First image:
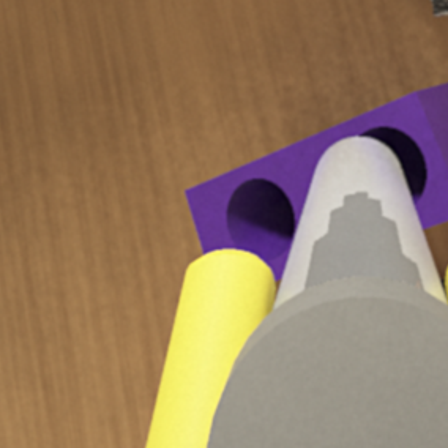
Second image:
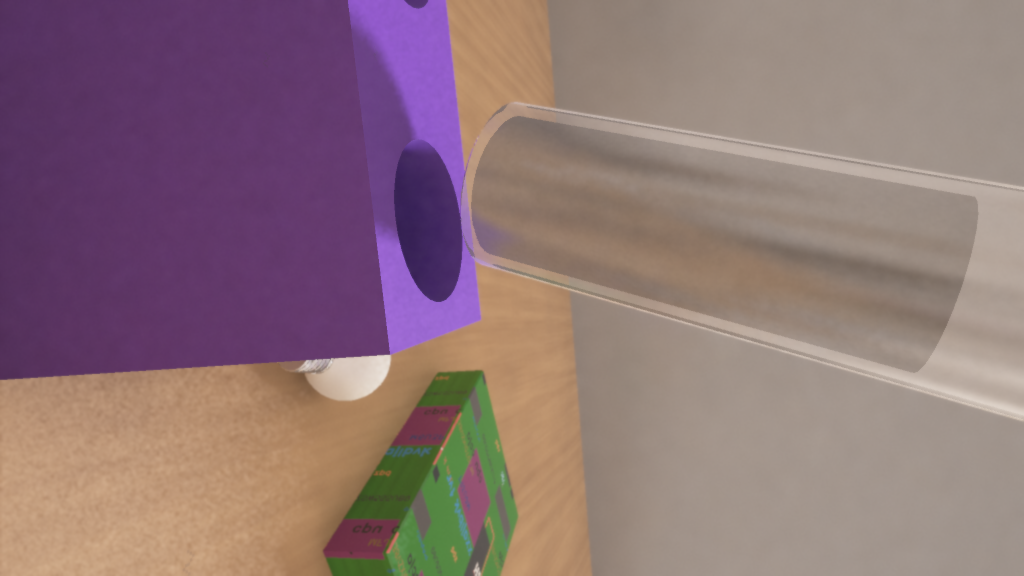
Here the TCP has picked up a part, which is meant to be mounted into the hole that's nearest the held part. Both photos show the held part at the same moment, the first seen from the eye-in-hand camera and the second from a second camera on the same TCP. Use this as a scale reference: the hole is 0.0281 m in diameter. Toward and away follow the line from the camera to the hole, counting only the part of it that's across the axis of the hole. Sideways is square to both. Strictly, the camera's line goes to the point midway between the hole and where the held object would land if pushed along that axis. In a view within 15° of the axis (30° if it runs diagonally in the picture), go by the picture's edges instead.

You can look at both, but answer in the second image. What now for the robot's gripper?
Swing the part's rear end 19° up in the image and 12° away from the camera, pivoting on its tip. Move the part 4.5 mm down in the image and 1.1 mm towards the camera. Then guide it straight in.
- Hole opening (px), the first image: (385, 170)
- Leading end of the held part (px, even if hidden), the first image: (358, 181)
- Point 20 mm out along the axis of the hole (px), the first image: (363, 183)
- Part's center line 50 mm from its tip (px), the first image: (359, 237)
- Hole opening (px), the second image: (432, 221)
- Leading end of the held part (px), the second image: (499, 185)
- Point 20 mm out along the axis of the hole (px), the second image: (544, 207)
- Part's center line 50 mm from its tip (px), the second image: (817, 257)
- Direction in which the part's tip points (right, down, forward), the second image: [-0.88, -0.27, 0.39]
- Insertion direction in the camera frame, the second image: [-0.96, 0.09, 0.28]
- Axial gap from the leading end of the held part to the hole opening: 12.6 mm
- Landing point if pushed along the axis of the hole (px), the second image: (430, 195)
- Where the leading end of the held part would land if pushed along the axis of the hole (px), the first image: (372, 172)
